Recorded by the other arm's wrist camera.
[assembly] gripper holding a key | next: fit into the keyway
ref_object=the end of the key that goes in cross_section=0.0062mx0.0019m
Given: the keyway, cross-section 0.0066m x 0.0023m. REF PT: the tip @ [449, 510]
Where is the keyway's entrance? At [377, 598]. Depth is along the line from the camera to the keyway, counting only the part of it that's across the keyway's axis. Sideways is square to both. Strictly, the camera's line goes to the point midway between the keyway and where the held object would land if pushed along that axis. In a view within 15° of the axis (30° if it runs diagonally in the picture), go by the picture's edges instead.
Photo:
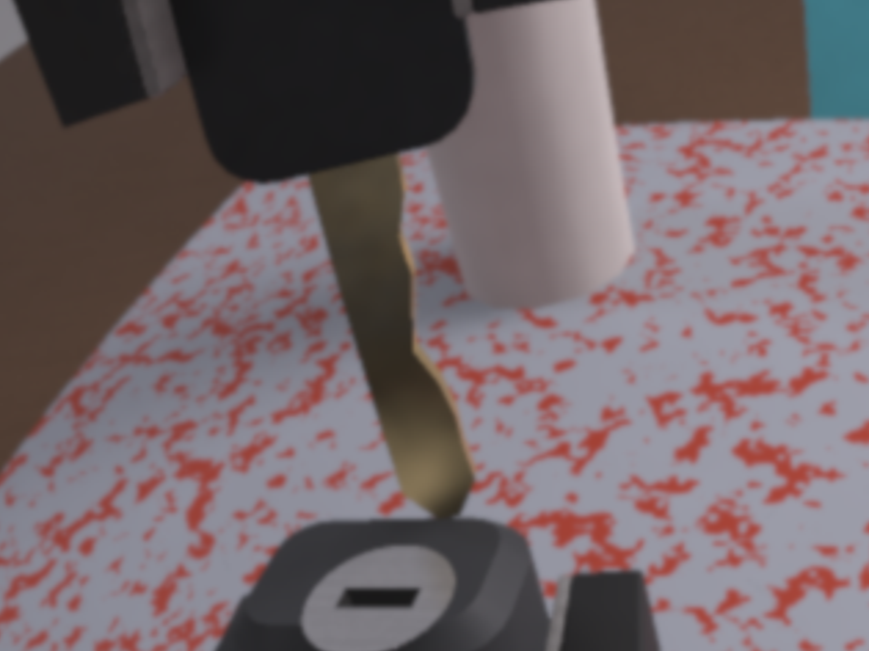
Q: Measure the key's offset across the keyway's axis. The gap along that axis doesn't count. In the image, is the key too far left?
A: No

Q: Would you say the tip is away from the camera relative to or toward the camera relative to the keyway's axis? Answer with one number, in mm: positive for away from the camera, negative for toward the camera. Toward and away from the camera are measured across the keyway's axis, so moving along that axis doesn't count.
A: 7.4

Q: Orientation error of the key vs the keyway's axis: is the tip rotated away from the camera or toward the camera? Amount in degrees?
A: 0°

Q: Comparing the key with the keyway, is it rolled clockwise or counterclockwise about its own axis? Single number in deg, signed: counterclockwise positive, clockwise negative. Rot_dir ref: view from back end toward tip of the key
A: 16
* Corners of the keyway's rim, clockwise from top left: [345, 588], [421, 588], [412, 609], [334, 608]
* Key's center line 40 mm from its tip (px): [319, 17]
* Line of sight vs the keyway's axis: 53°
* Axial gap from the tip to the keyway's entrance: 0.2 mm
